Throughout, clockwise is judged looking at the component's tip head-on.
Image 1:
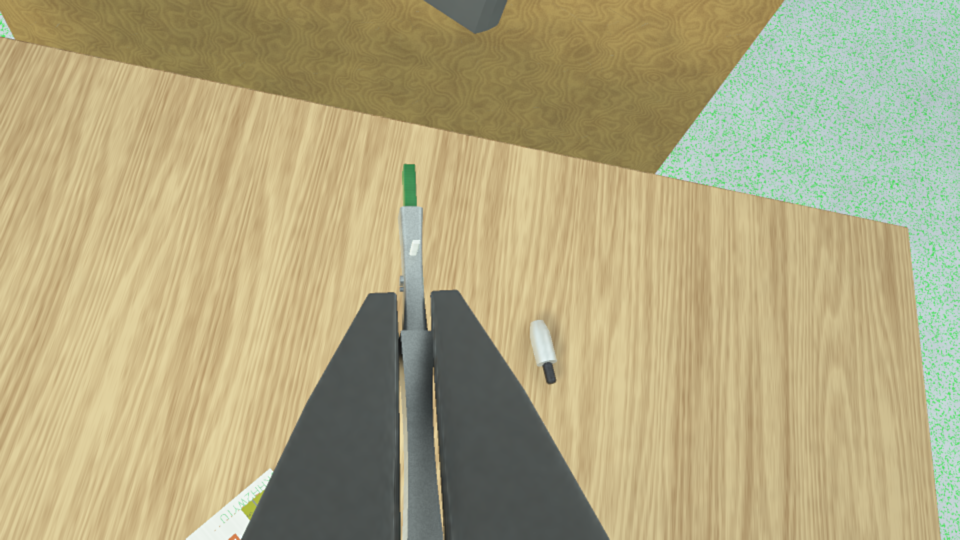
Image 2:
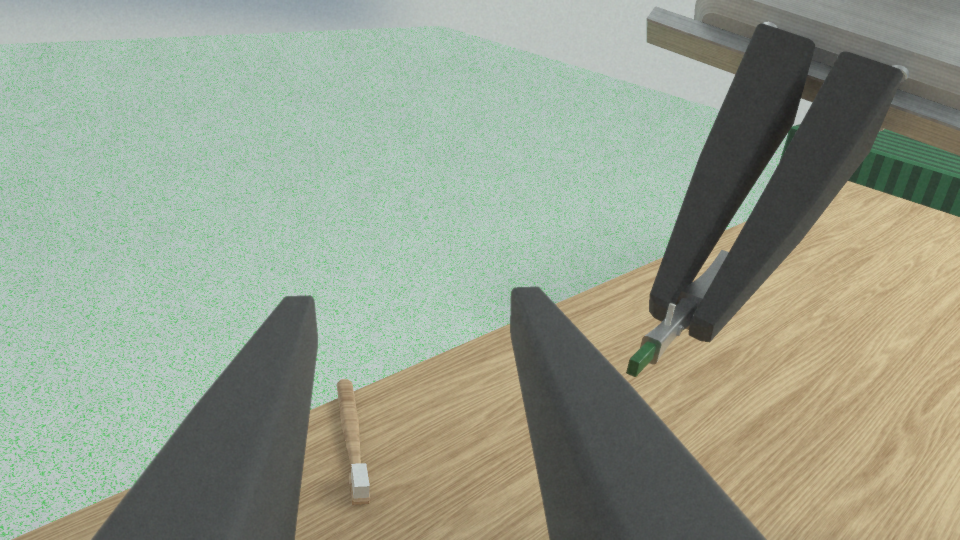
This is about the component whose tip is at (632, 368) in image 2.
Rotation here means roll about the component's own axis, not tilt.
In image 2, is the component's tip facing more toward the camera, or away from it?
toward
